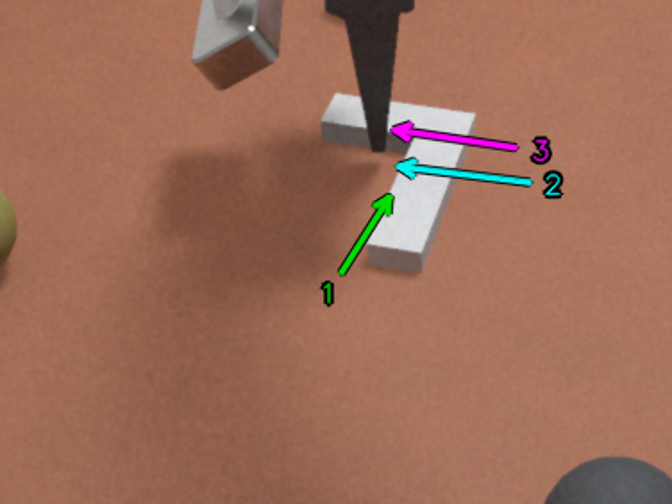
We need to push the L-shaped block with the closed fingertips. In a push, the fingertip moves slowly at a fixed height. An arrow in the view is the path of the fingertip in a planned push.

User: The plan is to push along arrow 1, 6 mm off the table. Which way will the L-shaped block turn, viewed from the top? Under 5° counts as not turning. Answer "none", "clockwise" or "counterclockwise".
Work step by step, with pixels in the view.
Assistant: The push goes from (341, 272) to (389, 197).
In the view, it goes mostly up.
The center of mass is at (408, 164).
The push's line passes through the center of mass.
Pushing up, through the center of mass, slides it with almost no turn.
Answer: none
